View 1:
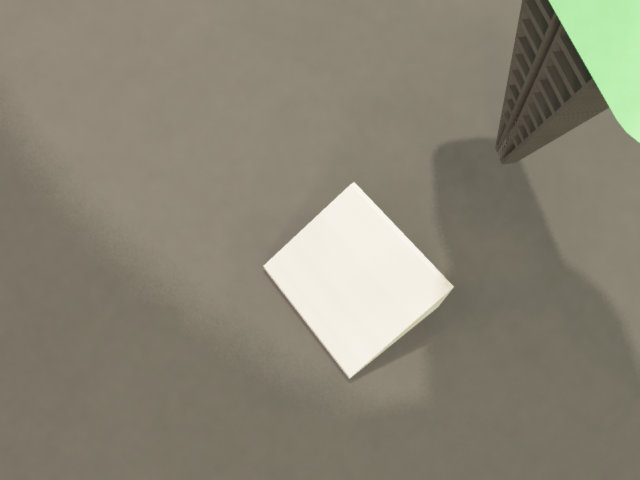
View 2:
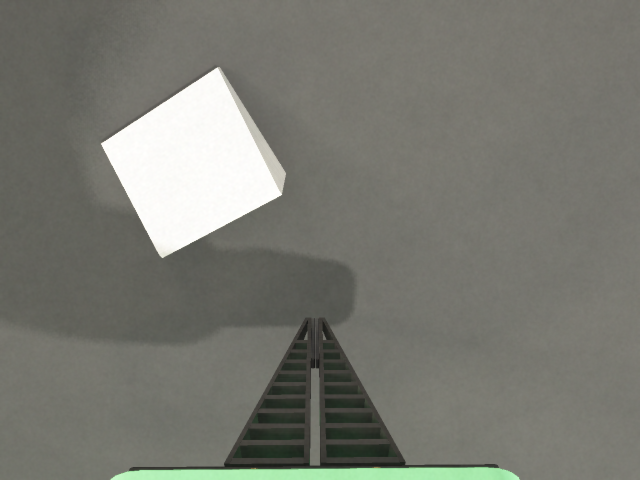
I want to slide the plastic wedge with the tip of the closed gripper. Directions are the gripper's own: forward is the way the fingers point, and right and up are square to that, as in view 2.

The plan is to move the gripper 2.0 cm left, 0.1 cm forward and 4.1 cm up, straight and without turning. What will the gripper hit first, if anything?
Nothing

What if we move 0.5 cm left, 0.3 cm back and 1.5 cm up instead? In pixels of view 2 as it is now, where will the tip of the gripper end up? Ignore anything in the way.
(304, 303)
